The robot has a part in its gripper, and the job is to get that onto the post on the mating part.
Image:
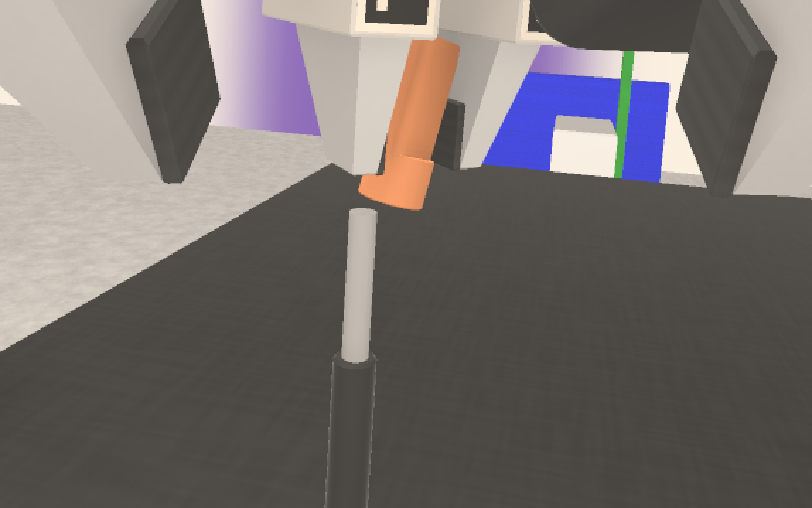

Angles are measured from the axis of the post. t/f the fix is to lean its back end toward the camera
true
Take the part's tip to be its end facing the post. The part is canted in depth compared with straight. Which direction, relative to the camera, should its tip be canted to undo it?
Away from the camera
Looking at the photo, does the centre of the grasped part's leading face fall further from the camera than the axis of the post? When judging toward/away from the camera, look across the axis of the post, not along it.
yes
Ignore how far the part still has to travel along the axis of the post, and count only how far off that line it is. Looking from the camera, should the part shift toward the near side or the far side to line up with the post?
Near side
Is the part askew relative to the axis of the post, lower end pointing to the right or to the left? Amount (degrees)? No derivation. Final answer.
left, 12°
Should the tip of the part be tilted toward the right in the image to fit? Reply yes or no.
yes
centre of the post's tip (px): (363, 211)
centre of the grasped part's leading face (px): (389, 200)
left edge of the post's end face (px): (349, 211)
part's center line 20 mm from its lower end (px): (415, 109)
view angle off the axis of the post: 74°
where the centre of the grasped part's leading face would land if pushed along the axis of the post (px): (389, 208)
